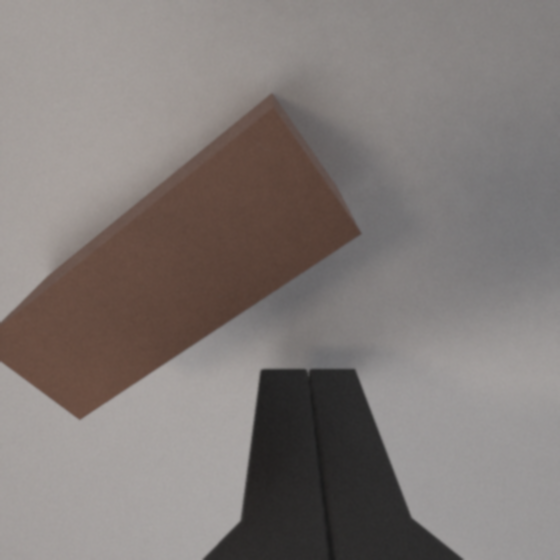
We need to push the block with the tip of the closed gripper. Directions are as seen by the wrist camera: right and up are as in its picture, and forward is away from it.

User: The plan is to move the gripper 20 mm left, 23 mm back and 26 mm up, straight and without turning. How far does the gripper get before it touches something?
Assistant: About 16 mm

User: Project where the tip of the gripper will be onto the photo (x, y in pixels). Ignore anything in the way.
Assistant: [179, 273]
